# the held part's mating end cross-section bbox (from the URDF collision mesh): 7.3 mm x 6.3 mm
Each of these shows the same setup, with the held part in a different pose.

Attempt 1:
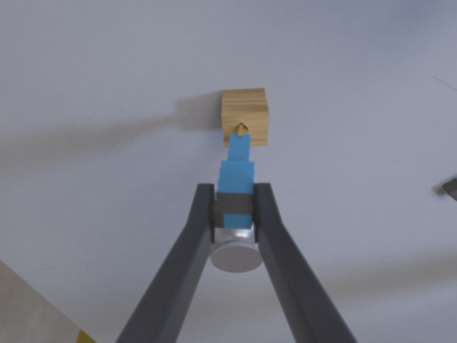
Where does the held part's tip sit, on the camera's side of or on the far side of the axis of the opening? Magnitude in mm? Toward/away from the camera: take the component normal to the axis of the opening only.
0.1 mm to the far side

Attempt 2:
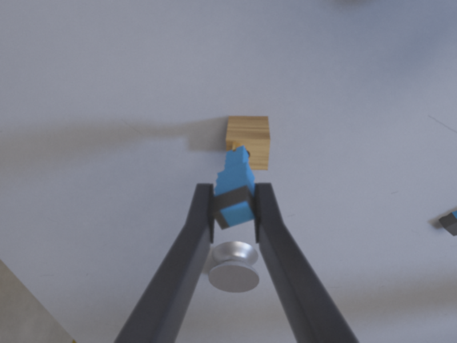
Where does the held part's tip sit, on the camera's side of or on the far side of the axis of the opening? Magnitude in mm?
4.6 mm to the camera's side

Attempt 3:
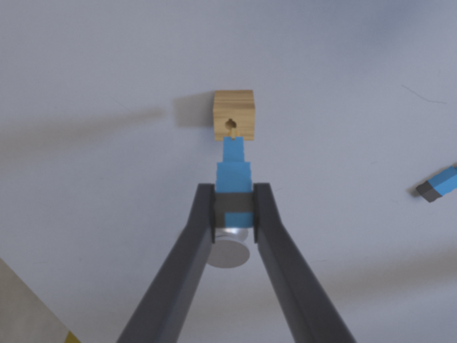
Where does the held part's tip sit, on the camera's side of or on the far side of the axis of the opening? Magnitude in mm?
4.2 mm to the camera's side

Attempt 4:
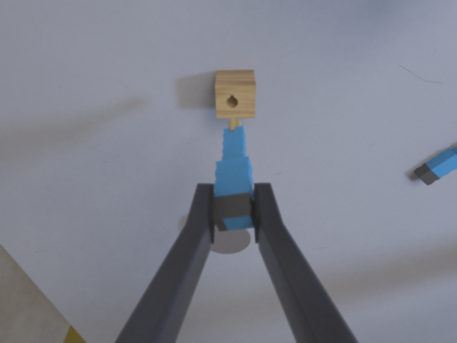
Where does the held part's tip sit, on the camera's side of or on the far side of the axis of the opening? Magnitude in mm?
2.5 mm to the camera's side

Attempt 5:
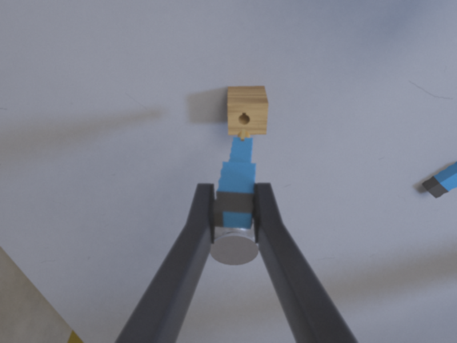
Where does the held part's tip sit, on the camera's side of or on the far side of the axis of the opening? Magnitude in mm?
3.1 mm to the camera's side

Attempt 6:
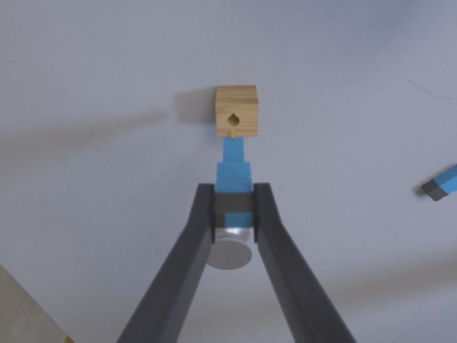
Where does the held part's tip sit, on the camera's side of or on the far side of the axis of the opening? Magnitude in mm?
0.0 mm

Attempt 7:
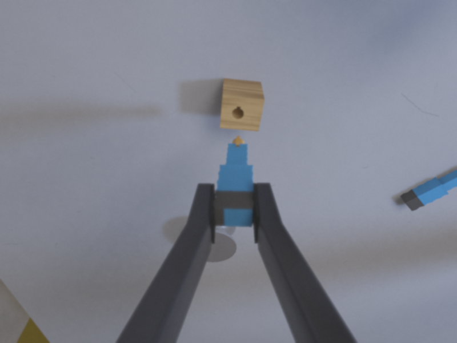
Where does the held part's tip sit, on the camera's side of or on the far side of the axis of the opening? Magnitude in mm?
6.0 mm to the far side

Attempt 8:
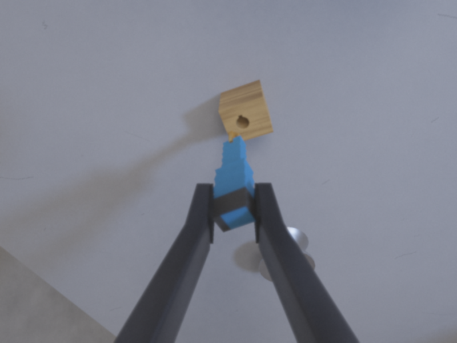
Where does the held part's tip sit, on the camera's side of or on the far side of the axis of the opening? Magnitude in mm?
6.3 mm to the far side
